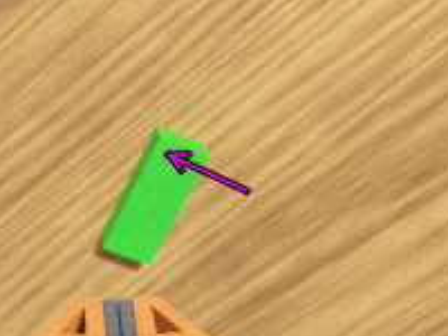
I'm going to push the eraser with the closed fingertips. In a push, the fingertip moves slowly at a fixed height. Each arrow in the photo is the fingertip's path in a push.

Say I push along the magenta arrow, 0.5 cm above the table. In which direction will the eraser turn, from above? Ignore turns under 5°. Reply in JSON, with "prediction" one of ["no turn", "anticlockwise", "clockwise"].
{"prediction": "anticlockwise"}

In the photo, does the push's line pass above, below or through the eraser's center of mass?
Above it

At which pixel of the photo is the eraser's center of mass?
[153, 196]

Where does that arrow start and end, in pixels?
From [247, 191] to [169, 154]
